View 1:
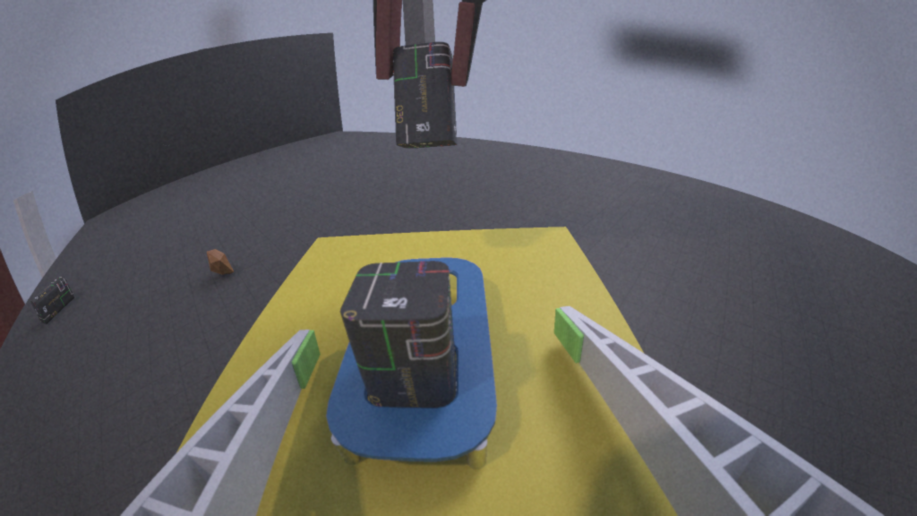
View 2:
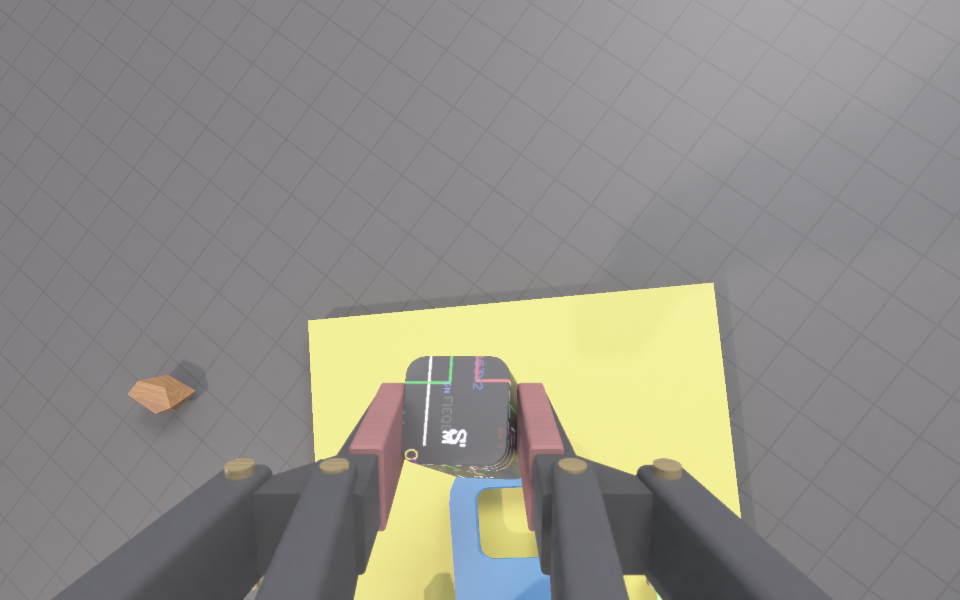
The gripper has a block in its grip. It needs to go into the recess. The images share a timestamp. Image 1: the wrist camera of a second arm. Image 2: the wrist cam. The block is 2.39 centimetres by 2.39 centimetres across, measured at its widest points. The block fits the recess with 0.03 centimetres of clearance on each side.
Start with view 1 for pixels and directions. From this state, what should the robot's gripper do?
Tilt the block's back end 15.1 deg toward the camera, pivoting on its tip. Roll it 4.5 deg counterclockwise, as seen from its back end. Move the block 6.5 mm left and 37.0 mm toward the camera. Then push it straight in.
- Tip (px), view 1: (427, 144)
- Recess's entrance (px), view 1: (424, 287)
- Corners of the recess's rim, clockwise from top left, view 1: (398, 271), (456, 269), (456, 305), (388, 307)
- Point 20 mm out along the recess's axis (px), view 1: (419, 241)
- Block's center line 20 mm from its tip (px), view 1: (425, 100)
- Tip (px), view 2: (488, 435)
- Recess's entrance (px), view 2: (512, 523)
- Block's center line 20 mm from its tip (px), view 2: (474, 424)
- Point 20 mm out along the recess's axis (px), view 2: (504, 540)
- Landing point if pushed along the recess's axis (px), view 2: (509, 417)
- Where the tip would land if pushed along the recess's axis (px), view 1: (435, 243)
